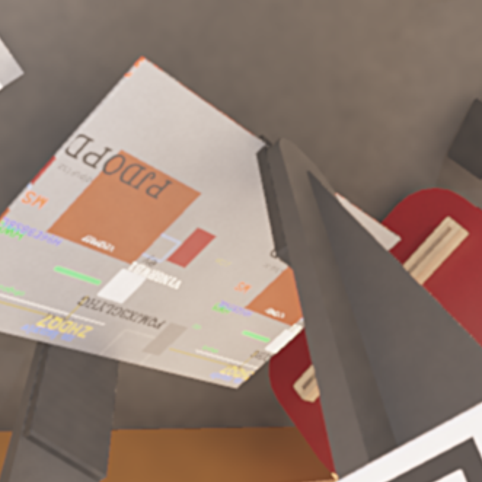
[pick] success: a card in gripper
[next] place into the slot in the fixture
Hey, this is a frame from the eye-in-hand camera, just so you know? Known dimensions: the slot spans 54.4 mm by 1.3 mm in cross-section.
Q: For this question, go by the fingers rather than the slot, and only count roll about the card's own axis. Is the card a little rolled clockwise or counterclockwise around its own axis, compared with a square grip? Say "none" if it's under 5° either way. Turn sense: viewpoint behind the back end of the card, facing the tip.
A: Counterclockwise
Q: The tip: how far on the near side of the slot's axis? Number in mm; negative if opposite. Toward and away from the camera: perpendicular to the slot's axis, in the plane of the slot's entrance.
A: -6.0
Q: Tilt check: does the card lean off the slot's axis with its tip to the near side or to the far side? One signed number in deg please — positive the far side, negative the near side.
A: 0.2
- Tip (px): x=314, y=315
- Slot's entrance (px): x=374, y=310
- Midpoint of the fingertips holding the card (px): x=181, y=248
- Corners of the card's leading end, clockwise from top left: x=238, y=381, x=393, y=240, x=396, y=243, x=240, y=384
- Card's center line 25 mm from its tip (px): x=254, y=289
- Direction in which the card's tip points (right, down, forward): [0.64, 0.38, 0.67]
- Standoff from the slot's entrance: 14.5 mm
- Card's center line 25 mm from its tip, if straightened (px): x=254, y=290
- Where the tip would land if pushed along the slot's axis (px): x=343, y=327
